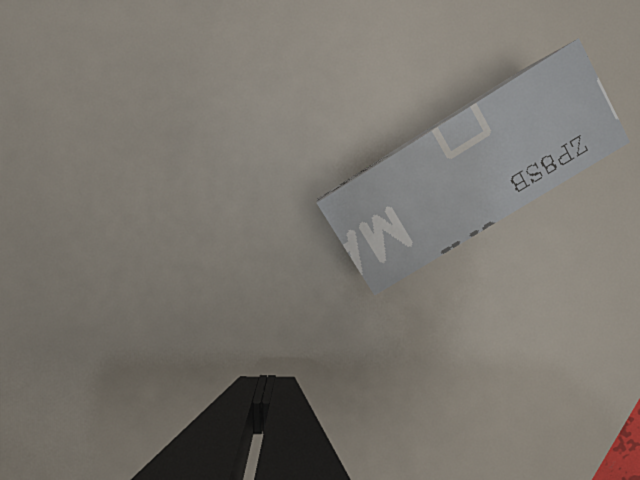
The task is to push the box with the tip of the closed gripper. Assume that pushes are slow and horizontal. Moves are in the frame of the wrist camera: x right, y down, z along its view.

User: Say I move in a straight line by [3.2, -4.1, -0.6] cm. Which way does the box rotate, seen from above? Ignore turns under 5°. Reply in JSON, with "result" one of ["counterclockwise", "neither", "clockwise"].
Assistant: {"result": "neither"}

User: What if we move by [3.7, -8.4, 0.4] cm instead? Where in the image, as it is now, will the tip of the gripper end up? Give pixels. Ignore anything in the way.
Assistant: [385, 122]
